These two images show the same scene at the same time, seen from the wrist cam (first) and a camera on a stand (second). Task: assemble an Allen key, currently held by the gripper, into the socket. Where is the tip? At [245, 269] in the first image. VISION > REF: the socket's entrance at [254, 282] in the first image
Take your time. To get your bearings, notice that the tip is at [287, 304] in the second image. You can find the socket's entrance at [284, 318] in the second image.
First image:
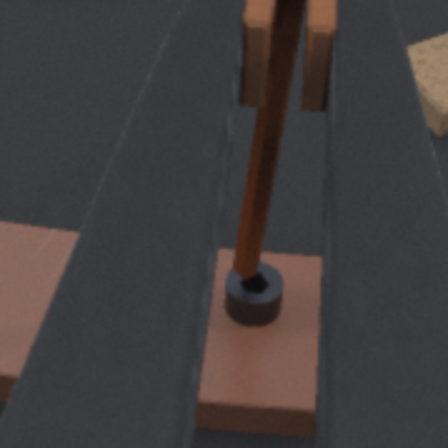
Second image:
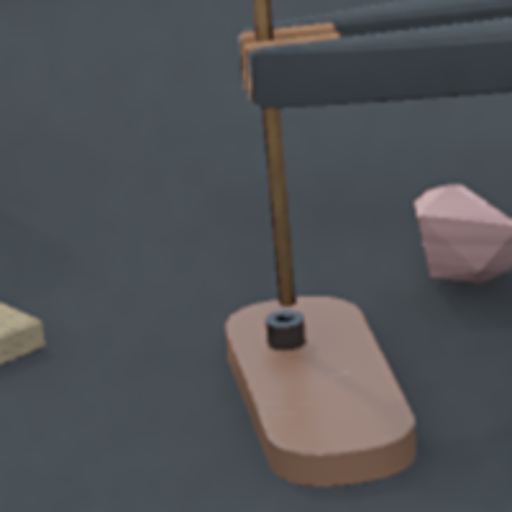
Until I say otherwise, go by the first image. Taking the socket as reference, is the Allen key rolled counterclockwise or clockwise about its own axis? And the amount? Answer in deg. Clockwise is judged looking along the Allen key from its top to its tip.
Can't tell exactly from this view: probably between 2° counterclockwise and 33° counterclockwise. A closer look or another angle would help.
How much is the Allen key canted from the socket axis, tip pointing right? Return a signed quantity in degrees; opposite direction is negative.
-4
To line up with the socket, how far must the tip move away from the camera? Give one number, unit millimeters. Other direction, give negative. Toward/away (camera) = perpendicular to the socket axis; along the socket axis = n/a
0.6
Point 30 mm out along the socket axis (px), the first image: [267, 107]
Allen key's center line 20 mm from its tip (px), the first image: [264, 157]
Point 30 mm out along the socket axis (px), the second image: [271, 162]
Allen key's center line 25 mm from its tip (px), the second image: [276, 171]
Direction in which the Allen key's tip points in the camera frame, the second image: [0.04, 0.89, 0.45]
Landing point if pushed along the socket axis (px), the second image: [289, 320]
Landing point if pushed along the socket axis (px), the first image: [244, 284]
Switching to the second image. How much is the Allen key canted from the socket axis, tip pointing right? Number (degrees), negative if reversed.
0
